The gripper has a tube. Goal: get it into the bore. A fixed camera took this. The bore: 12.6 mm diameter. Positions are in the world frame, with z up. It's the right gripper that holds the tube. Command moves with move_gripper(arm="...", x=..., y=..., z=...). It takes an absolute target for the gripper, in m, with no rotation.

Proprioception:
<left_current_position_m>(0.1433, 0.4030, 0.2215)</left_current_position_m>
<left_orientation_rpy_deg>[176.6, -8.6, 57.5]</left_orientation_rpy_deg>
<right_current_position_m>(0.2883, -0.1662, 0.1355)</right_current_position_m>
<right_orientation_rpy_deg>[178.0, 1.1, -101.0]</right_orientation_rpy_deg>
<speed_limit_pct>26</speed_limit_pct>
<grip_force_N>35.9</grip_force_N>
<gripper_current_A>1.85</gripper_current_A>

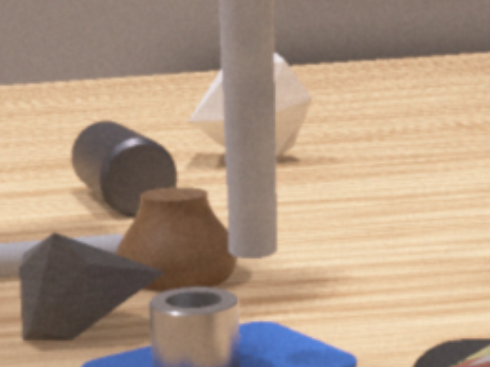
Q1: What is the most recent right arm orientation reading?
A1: [178.0, 1.1, -101.0]
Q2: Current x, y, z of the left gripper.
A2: (0.1433, 0.4030, 0.2215)
